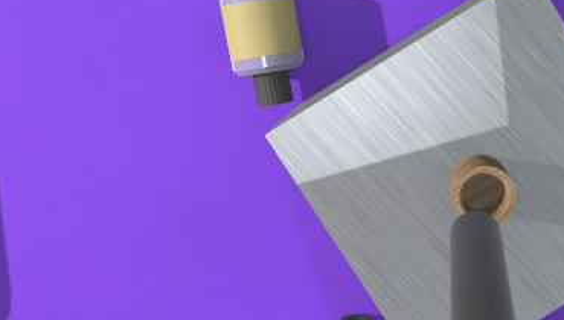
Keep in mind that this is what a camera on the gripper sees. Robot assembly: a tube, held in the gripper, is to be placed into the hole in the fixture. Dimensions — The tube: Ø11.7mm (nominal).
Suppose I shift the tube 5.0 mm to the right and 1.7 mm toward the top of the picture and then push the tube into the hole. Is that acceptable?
No. Tilt the tube's back end 3° to the right and 7° toward the top of the picture, pivoting on its tip. Then make that move, and push it straight in.
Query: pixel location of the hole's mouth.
[484, 197]
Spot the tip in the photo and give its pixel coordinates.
[475, 235]
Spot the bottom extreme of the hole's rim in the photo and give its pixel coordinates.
[484, 219]
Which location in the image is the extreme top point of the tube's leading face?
[475, 211]
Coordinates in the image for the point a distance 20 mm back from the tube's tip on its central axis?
[478, 270]
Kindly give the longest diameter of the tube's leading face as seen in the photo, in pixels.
51
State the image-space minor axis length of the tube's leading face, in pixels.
48
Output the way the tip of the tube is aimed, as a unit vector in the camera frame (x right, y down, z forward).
[0.00, -0.24, 0.97]
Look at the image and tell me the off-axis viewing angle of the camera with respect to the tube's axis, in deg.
21
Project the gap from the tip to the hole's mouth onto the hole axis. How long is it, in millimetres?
Hard to tell from nearly end-on: about 19 to 43 mm. A side view would settle it.
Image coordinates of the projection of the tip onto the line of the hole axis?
[497, 227]
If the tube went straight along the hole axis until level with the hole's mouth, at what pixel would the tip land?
[465, 203]
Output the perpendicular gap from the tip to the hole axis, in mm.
5.3
